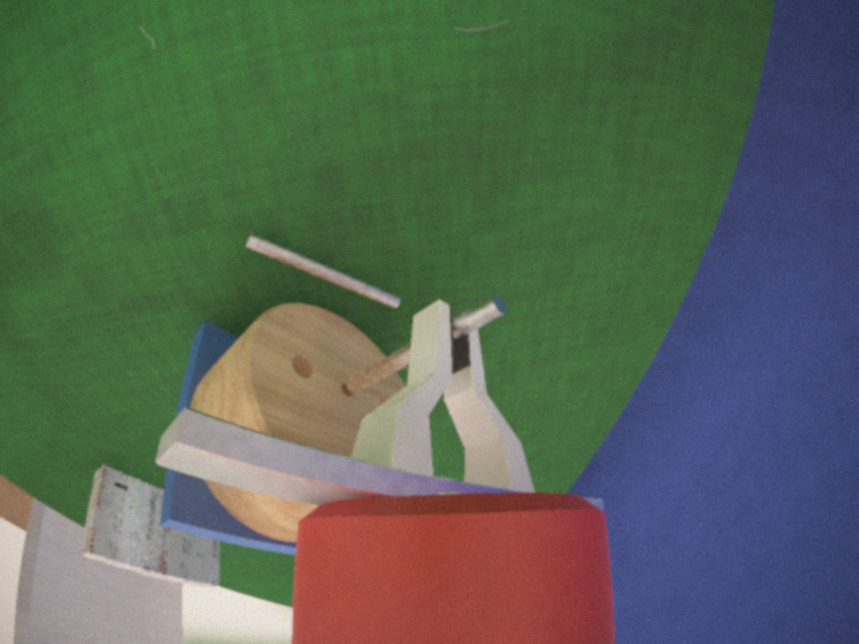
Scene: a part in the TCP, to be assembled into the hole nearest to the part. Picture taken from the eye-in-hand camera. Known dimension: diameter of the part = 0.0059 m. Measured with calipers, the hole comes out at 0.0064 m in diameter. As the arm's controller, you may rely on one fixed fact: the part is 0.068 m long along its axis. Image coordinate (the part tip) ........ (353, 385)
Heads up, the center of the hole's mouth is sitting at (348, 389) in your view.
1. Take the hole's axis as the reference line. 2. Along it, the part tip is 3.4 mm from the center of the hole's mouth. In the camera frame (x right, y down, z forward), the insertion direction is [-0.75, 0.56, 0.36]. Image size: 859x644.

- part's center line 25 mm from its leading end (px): (396, 361)
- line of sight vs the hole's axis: 54 degrees
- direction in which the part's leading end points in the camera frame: [-0.68, 0.43, 0.60]
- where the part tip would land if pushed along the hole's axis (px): (347, 389)
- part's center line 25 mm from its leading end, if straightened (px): (402, 350)
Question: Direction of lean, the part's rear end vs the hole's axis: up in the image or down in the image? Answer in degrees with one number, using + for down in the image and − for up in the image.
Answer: +4
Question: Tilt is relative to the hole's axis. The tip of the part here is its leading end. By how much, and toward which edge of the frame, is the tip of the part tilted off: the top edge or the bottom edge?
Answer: 4° toward the top edge
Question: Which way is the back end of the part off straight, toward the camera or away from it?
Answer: Toward the camera, by 16°.
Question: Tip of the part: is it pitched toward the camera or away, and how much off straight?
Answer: Away, 16°
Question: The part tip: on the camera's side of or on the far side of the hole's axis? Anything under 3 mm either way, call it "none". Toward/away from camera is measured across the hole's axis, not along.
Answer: none
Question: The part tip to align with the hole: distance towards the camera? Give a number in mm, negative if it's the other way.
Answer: -0.7
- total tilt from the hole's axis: 16 degrees
